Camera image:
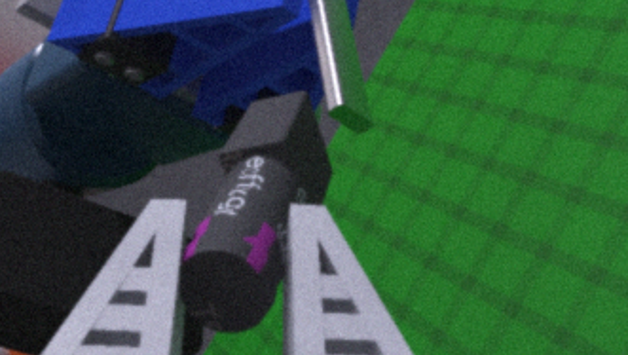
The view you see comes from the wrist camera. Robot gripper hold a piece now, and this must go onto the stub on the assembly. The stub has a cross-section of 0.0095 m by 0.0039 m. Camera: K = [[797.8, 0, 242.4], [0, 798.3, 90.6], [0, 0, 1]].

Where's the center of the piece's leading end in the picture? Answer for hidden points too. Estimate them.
(292, 137)
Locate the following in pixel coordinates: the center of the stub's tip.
(350, 119)
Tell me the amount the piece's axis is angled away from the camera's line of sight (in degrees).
27 degrees
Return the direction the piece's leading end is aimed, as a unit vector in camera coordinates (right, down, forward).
[0.25, -0.36, 0.90]
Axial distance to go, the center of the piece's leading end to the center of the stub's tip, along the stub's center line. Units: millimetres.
6.4 mm
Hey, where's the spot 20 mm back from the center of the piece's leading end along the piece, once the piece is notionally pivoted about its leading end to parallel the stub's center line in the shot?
(304, 236)
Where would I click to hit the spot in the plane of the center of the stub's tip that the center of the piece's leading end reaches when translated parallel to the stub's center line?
(288, 110)
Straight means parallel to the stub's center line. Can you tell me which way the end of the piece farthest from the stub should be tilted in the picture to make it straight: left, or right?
Right
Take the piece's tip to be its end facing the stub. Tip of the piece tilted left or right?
Right
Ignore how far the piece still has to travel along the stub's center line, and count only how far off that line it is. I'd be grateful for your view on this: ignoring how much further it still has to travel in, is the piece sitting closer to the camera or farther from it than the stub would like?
closer
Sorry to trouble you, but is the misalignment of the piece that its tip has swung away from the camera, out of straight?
Yes
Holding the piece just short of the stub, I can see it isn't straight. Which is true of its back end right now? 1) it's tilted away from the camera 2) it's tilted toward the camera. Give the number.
2
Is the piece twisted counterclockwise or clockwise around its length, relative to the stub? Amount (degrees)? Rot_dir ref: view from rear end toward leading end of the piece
clockwise, 25 degrees
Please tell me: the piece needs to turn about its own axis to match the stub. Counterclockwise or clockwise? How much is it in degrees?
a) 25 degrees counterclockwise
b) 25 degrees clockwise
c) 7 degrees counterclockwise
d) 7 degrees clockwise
a
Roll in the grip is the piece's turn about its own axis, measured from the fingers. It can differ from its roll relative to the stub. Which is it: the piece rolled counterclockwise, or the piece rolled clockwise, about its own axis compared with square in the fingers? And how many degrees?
counterclockwise, 21 degrees
